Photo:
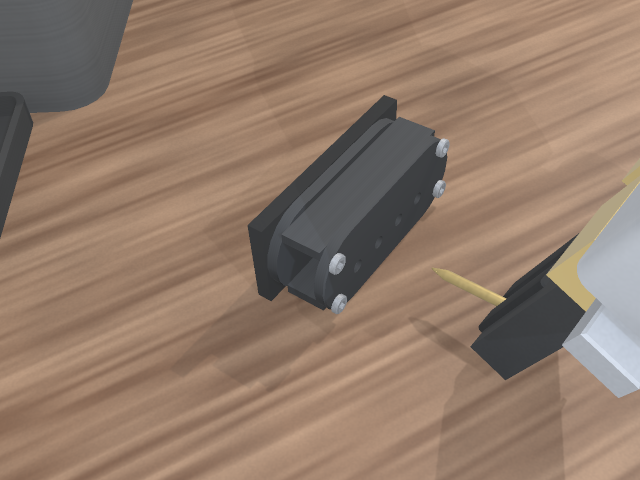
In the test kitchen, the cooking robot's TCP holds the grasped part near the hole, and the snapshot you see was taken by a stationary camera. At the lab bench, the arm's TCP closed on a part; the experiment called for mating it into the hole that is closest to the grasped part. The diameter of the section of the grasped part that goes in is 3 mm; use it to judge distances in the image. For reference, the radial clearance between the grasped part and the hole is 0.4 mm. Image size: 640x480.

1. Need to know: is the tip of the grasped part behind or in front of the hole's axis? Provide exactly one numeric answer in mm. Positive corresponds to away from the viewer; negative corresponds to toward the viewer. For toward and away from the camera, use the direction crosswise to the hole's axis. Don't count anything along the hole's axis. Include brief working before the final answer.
Leading end at x=431, y=268, hole at x=378, y=242
Gap along the axis ≈ 16.8 mm
Pushed straight in, it lands at x=379, y=243
Its miss has a component of 1.5 px away from the viewer
Scale that way ≈ 1.31 px/mm
Offset = 1.5 / 1.31 = 1.1 mm
=> 1.1
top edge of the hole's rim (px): x=381, y=236
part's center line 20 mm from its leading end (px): x=496, y=300
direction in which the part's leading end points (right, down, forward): [-0.77, -0.40, 0.50]
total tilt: 5 degrees
